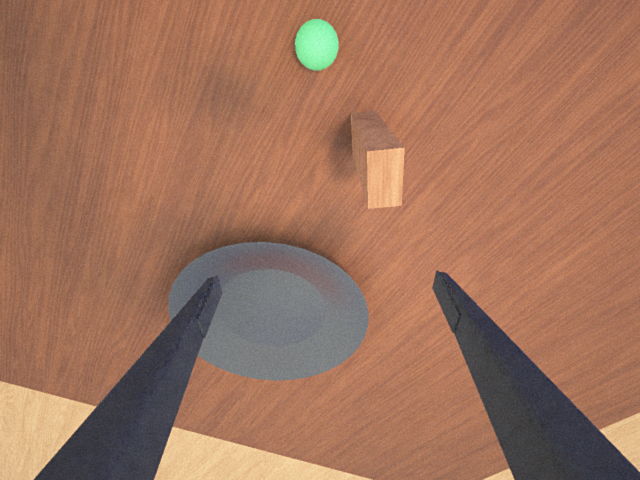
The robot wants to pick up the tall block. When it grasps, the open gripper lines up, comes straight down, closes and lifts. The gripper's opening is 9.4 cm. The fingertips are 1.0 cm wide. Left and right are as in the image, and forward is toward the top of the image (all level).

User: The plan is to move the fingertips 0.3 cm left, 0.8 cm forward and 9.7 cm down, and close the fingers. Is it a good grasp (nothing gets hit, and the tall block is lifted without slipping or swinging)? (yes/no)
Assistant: no

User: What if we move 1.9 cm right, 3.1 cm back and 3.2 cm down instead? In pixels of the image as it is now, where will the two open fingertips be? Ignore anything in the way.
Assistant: (278, 287) and (438, 284)

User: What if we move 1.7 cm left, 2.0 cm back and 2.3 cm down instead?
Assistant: (207, 283) and (380, 279)
